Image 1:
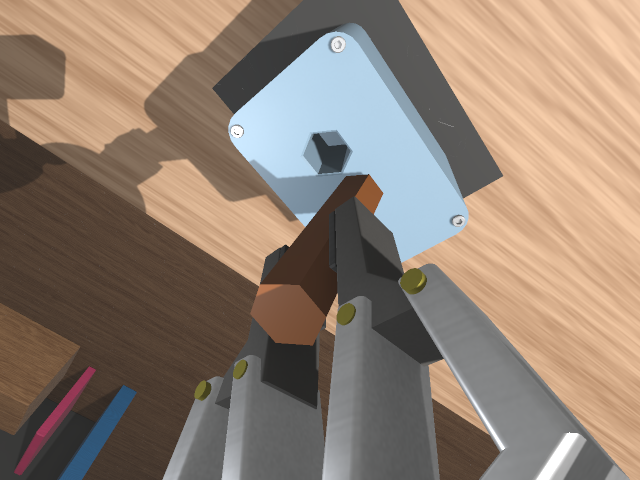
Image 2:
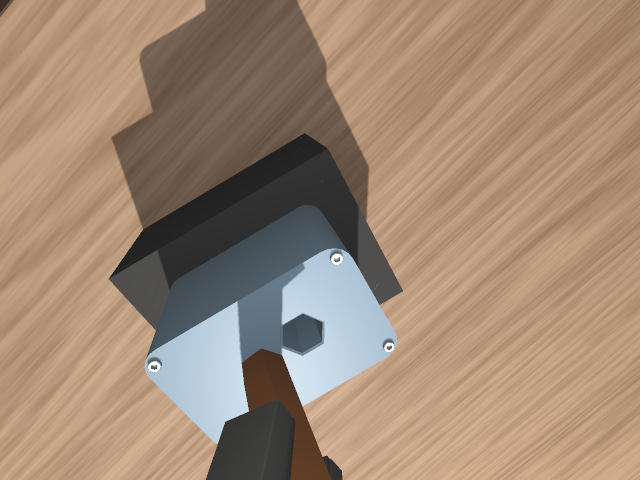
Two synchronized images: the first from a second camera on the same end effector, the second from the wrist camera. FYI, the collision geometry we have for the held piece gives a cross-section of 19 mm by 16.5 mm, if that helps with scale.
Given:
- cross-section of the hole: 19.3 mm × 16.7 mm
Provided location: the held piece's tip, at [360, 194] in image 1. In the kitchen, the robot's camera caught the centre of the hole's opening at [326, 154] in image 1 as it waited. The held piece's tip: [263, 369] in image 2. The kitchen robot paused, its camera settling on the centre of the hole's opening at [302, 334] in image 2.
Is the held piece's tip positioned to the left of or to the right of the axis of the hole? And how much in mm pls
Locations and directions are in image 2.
18.2 mm left
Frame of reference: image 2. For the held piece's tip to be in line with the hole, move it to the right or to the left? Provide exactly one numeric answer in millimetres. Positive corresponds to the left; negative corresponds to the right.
-18.2
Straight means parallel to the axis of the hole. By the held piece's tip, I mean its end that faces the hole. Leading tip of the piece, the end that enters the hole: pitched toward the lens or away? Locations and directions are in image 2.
Away
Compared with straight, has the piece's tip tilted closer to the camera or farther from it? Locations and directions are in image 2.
Farther from the camera.
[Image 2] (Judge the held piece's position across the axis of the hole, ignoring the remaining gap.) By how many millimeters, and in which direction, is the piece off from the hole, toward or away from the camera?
9.9 mm away from the camera
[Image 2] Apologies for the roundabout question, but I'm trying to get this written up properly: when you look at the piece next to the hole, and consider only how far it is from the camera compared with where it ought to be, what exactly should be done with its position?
Move it closer to the camera
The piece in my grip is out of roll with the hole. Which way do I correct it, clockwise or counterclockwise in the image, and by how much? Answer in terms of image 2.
Clockwise, by 3°.
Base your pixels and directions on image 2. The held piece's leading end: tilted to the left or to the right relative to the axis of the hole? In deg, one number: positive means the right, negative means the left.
-6
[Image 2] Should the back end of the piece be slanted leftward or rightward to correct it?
It should be slanted leftward.
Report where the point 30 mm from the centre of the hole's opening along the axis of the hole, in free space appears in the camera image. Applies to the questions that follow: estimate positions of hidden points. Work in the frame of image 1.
[315, 183]
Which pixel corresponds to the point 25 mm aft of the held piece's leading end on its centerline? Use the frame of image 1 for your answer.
[345, 218]
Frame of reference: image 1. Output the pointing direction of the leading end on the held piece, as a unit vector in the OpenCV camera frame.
[0.29, -0.44, 0.85]
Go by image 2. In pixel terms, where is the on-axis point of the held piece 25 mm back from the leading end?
[273, 406]
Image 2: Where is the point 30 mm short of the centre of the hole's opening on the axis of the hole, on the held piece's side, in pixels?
[315, 384]
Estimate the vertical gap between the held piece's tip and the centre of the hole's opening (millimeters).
4.2
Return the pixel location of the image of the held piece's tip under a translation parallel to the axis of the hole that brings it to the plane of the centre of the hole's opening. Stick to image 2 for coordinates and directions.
[262, 362]
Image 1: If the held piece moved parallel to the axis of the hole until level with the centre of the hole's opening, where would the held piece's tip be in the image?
[360, 190]
